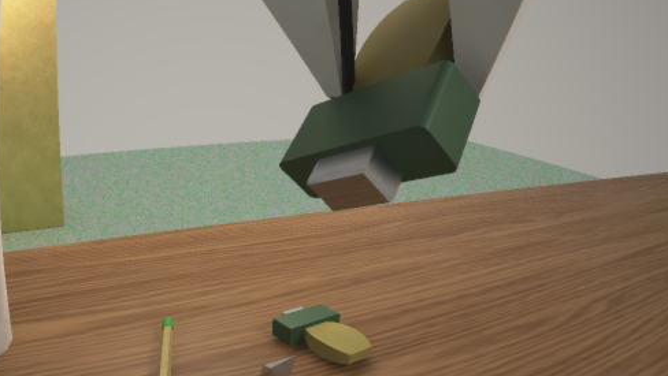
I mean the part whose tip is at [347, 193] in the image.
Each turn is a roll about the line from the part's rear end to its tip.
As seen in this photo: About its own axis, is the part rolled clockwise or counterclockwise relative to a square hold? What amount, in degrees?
27° counterclockwise
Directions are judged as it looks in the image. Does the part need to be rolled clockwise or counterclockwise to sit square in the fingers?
clockwise
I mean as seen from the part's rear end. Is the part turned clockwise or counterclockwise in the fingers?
clockwise
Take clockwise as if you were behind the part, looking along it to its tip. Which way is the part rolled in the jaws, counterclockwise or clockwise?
clockwise
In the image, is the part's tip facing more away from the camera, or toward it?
toward
